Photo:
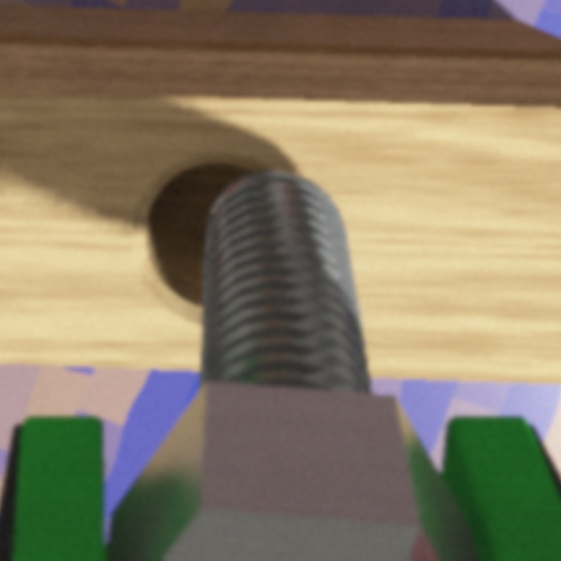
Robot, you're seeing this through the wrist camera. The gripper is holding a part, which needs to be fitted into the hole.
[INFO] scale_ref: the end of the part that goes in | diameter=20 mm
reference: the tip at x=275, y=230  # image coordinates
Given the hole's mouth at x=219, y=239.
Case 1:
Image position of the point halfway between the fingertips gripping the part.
x=271, y=467

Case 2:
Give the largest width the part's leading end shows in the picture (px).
129 px

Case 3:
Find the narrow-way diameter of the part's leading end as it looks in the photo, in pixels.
115 px

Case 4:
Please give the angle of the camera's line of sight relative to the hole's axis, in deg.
16°

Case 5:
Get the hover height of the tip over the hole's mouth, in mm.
4 mm

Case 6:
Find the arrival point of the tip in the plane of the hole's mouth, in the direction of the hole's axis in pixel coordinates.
x=272, y=222

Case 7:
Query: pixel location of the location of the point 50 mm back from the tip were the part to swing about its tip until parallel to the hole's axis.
x=325, y=366

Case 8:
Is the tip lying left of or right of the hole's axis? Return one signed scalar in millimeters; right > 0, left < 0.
8

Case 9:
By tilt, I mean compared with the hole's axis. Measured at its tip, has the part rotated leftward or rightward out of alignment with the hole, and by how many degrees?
Rightward, 8°

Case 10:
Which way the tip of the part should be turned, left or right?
It should be turned to the left.

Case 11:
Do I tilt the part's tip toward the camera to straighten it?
No.
